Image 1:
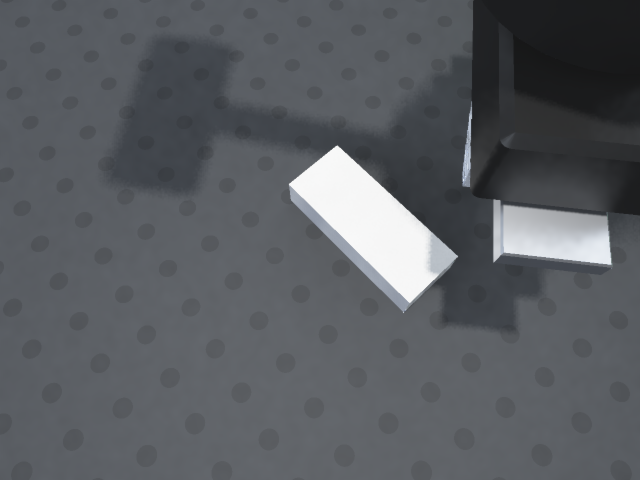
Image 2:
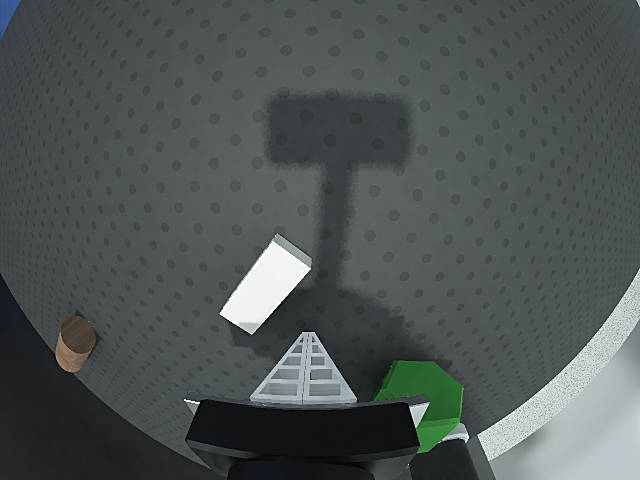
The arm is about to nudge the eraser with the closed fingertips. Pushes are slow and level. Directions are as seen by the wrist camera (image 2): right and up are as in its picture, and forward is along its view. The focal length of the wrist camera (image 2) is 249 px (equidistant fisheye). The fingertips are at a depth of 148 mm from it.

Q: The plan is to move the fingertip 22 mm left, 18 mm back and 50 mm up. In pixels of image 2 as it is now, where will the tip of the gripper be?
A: (266, 261)

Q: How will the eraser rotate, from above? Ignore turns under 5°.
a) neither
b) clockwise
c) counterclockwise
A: c
